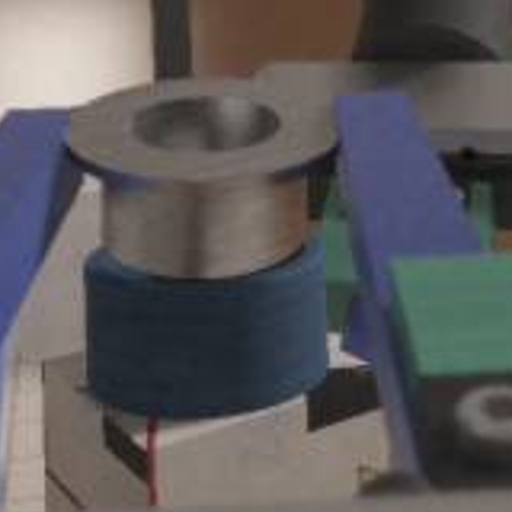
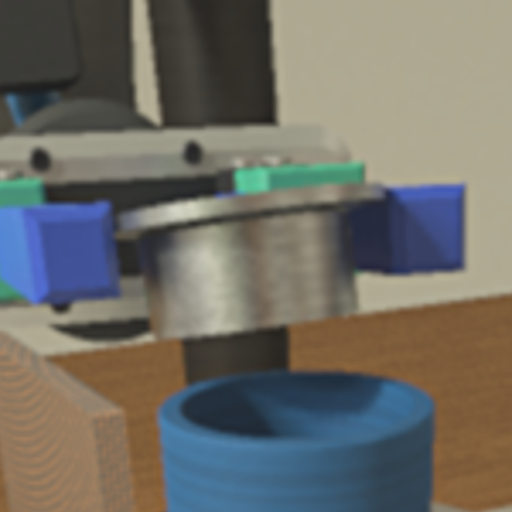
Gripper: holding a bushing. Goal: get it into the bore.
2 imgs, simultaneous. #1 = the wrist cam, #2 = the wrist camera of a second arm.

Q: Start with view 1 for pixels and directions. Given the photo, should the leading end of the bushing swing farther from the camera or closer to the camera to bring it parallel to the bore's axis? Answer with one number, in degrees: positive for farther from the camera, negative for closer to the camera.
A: -11
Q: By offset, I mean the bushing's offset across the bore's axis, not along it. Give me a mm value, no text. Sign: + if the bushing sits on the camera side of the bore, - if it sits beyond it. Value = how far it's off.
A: 16.3
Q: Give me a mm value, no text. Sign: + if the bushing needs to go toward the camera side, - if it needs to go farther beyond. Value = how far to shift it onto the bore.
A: -16.3
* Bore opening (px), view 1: (204, 251)
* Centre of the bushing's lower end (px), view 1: (204, 227)
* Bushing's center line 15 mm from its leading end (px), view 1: (204, 132)
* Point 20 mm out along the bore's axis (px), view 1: (199, 129)
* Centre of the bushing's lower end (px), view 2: (256, 324)
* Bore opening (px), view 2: (297, 403)
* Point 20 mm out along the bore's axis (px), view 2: (292, 255)
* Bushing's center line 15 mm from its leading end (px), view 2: (241, 216)
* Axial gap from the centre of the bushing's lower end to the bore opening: 7.9 mm
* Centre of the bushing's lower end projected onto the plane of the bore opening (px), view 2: (259, 377)
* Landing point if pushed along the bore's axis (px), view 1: (206, 280)
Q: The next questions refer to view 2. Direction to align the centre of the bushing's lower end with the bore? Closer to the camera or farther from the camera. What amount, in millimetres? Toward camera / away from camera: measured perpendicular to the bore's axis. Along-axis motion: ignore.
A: Closer, 15.3 mm
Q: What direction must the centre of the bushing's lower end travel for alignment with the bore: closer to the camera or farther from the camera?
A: Closer
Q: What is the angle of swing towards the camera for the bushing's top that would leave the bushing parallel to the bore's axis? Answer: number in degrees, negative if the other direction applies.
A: 10
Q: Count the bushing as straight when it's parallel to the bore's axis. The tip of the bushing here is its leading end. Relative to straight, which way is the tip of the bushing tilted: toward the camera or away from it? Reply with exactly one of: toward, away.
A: toward
